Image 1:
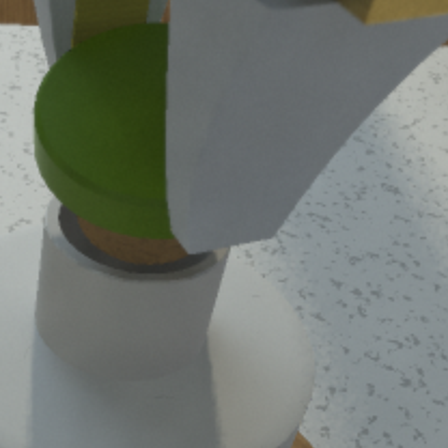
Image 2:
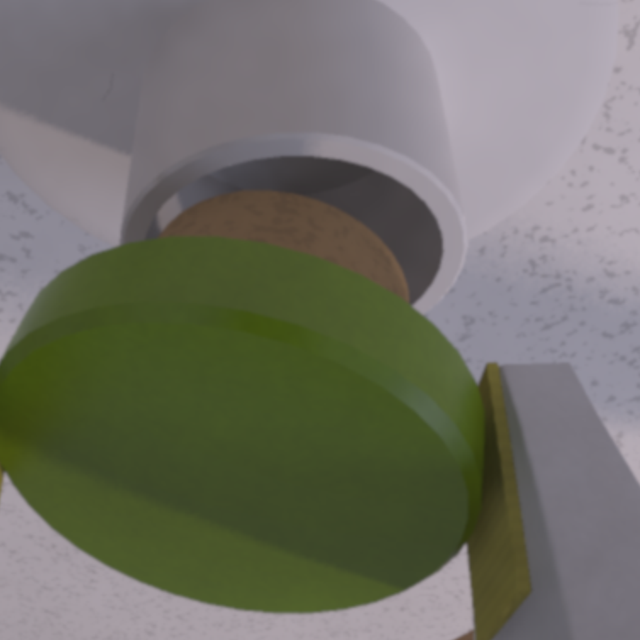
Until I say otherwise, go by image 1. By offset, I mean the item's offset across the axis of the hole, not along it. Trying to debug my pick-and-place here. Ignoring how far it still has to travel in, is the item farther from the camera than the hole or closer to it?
Closer
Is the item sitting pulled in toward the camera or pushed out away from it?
Pulled in toward the camera, 1.5 mm.
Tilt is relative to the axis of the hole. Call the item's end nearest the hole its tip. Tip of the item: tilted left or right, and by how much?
Right by 2°
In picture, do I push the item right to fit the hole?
No
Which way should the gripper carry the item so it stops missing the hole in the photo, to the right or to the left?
It should carry it to the left.
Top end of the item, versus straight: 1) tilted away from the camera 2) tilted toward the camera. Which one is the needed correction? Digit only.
1
